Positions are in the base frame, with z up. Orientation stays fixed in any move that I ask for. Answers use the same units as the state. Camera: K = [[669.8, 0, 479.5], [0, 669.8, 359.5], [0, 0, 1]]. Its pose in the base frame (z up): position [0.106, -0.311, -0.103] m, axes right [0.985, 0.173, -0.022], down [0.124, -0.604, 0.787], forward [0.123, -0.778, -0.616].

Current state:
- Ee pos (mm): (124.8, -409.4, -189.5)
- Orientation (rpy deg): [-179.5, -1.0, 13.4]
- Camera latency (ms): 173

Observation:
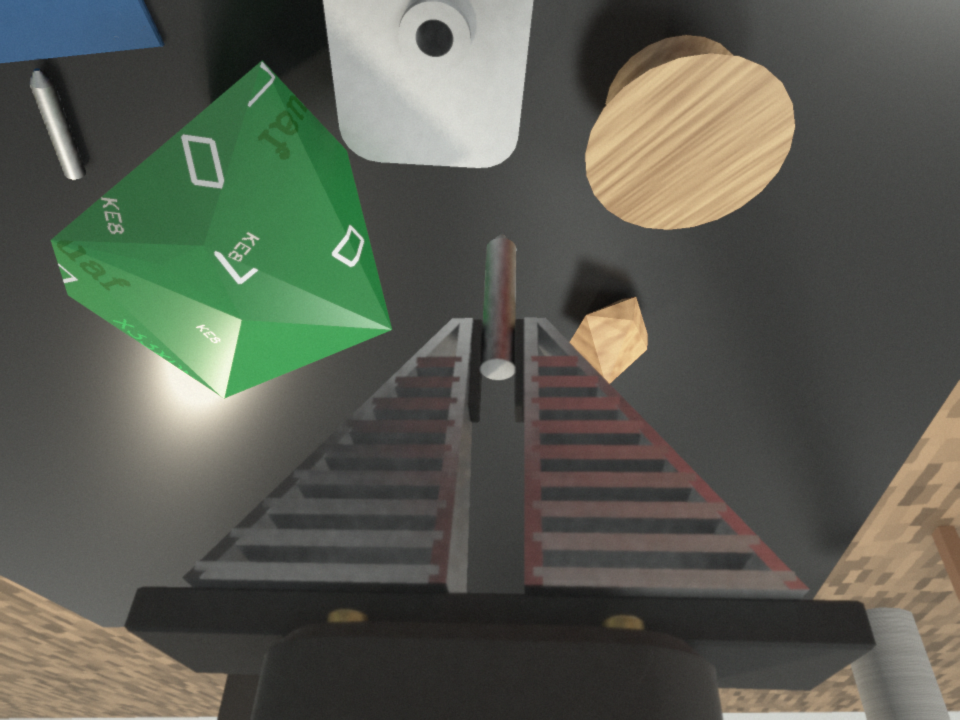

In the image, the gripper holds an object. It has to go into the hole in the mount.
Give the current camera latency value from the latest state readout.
173 ms

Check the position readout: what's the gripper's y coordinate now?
-409.4 mm

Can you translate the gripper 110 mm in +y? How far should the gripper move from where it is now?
(0.0, 110.0, 0.0)

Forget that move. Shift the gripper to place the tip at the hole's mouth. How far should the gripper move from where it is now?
(-19.9, 23.2, -35.0)
